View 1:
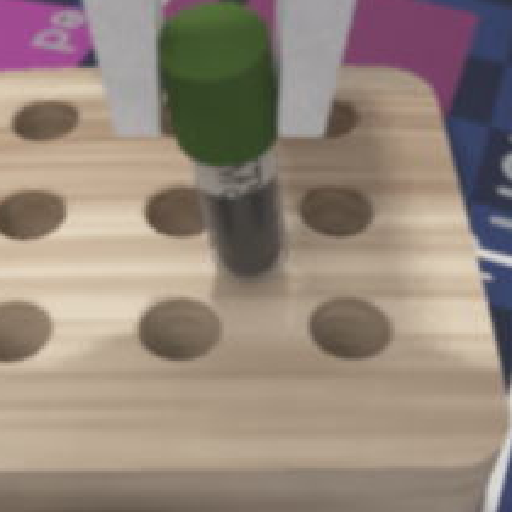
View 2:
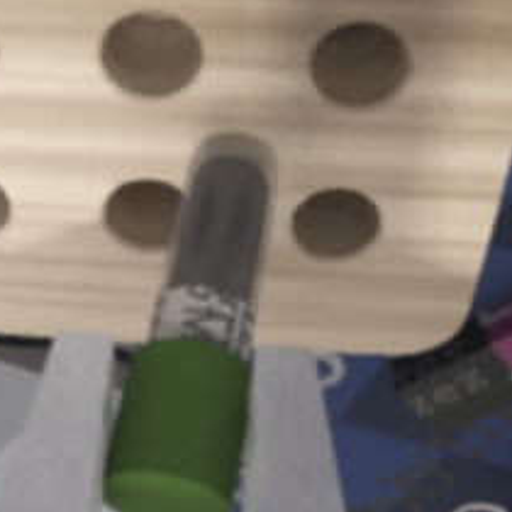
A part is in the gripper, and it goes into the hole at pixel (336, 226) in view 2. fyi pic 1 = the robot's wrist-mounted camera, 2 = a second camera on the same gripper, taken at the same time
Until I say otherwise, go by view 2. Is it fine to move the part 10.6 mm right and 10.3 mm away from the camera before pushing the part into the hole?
Not yet. Tilt the part's back end 8.4° right and 8.5° toward the camera, pivoting on its leading end. Then make that move, and slide it straight in.
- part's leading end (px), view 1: (250,256)
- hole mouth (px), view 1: (350,324)
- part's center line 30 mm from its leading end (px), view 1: (220,88)
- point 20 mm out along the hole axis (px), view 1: (367,203)
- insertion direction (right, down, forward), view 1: [0.00, 0.59, 0.81]
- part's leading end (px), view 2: (233,174)
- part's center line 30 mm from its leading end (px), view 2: (180,430)
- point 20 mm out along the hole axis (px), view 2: (348,363)
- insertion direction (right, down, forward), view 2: [0.09, -0.58, 0.81]
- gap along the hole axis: 2.8 mm
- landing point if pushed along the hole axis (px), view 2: (233,157)
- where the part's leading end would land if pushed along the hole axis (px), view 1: (250,271)

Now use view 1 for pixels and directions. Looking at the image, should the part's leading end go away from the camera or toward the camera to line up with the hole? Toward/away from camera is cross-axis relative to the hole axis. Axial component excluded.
toward

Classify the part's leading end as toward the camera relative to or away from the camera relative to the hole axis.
away
